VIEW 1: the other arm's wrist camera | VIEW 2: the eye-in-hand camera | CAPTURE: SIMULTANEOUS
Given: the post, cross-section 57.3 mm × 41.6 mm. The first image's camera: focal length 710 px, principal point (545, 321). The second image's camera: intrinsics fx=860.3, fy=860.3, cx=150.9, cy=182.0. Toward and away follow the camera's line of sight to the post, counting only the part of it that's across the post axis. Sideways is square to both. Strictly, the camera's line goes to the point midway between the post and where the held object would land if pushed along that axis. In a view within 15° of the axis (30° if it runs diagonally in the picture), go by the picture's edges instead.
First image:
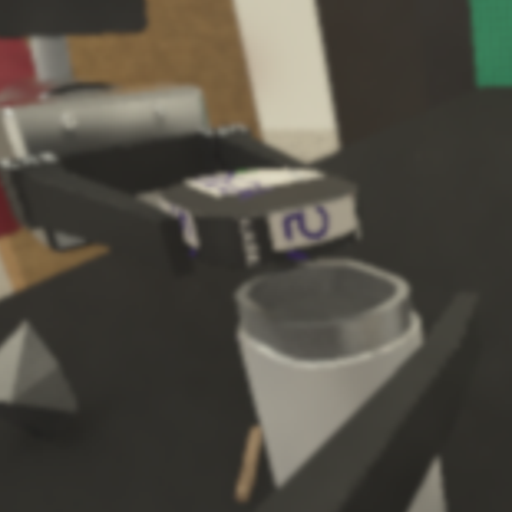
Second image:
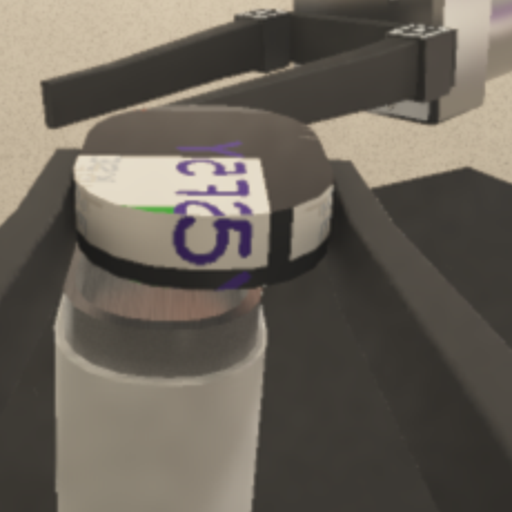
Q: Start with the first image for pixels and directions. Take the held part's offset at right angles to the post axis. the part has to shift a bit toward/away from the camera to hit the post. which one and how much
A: toward, 9 mm

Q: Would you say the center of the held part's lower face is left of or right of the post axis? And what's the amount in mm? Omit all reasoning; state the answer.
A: left, 12 mm

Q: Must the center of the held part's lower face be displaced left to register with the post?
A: no

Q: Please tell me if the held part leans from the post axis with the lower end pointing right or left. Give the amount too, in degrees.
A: left, 1°
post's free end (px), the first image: (321, 290)
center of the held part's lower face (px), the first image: (267, 235)
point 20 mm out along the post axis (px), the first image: (309, 227)
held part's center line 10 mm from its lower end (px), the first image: (261, 202)
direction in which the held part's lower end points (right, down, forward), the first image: [0.03, 0.91, 0.40]
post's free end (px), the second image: (162, 261)
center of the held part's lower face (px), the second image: (201, 215)
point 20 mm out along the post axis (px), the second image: (165, 177)
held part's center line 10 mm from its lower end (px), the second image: (202, 168)
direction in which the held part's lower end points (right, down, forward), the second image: [0.00, 0.93, 0.36]
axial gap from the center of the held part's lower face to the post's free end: 17 mm
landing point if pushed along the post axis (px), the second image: (197, 291)
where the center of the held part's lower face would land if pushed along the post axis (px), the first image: (279, 287)
